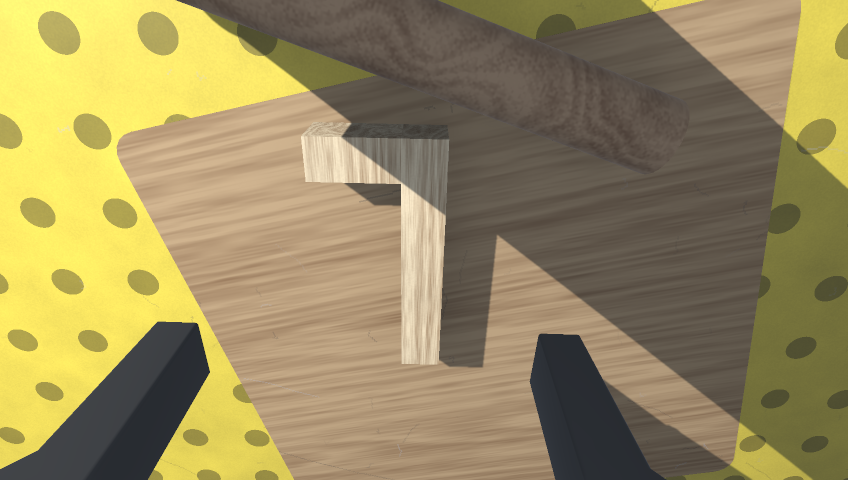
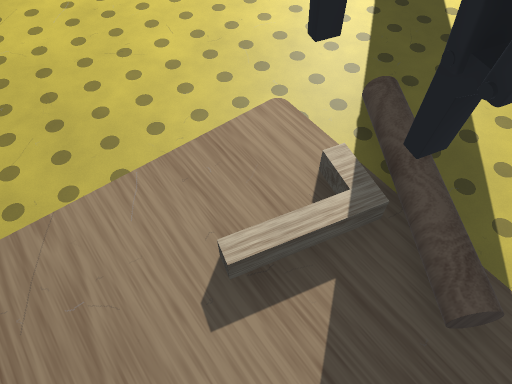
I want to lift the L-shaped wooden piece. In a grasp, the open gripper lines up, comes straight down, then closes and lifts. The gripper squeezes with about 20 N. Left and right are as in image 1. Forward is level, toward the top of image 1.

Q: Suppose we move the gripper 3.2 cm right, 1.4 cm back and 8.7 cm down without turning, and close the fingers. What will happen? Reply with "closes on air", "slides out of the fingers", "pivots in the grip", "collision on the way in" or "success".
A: success

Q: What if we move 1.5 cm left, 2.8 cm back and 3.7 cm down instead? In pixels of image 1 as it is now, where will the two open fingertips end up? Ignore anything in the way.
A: [227, 337] and [452, 344]

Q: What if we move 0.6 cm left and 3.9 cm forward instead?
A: [121, 177] and [526, 191]

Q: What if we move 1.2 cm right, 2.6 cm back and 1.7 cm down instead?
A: [297, 381] and [556, 389]
